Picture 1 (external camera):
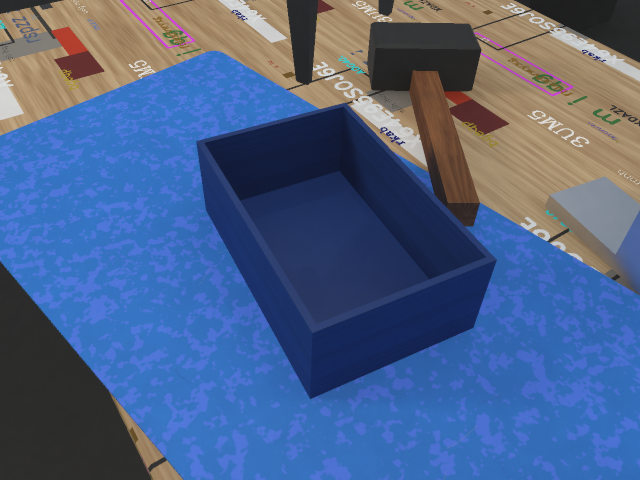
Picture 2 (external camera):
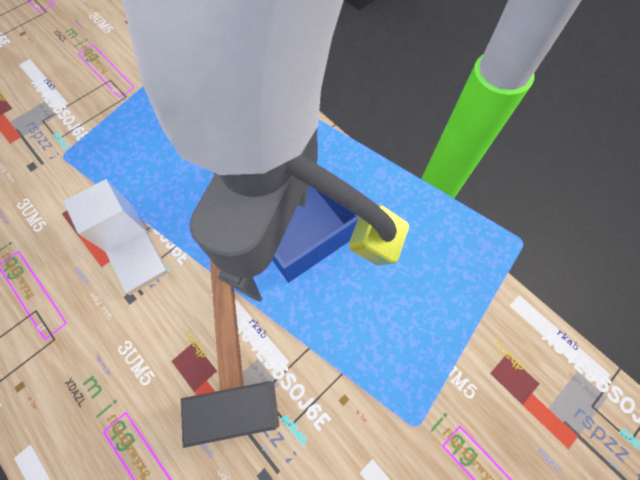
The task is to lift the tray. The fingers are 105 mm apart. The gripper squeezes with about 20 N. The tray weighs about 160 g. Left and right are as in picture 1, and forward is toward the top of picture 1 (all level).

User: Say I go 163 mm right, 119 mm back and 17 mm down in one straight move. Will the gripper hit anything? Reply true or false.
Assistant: false
